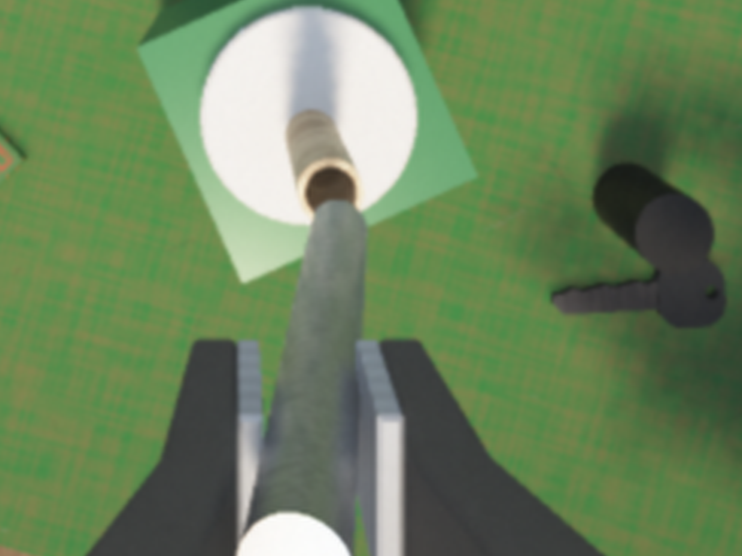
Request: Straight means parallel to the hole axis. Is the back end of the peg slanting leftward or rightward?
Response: It slants leftward.
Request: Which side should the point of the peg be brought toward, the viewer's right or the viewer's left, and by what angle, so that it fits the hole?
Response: The viewer's left, 9°
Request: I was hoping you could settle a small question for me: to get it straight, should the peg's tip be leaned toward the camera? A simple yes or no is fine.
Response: Yes
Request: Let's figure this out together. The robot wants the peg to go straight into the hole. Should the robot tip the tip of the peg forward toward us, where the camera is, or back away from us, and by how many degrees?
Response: Forward toward us, 3 degrees.
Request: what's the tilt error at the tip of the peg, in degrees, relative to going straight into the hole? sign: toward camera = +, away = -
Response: -3°
